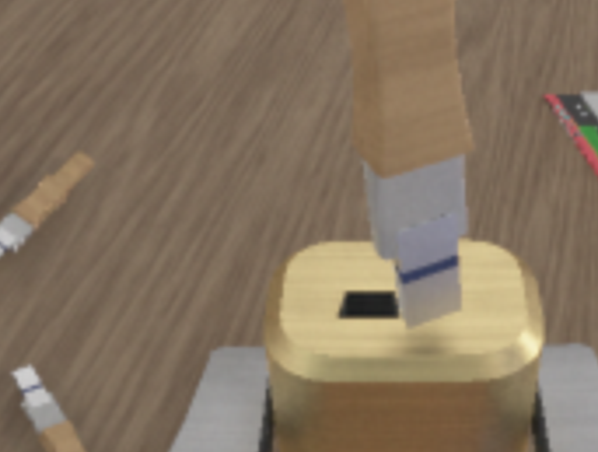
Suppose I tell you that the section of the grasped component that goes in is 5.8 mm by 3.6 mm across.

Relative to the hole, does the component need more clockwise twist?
Yes.
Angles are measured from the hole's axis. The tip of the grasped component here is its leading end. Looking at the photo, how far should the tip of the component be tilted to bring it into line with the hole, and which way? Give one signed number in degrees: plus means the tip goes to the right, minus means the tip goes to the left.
-5°
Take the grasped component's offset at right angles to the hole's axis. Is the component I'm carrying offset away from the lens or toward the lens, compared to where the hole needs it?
It's offset toward the lens.
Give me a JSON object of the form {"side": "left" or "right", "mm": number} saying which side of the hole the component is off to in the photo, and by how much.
{"side": "right", "mm": 5.7}
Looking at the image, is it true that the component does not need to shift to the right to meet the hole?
Yes
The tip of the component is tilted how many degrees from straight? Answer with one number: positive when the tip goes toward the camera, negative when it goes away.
+5°
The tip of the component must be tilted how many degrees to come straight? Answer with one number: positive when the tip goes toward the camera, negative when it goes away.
-5°
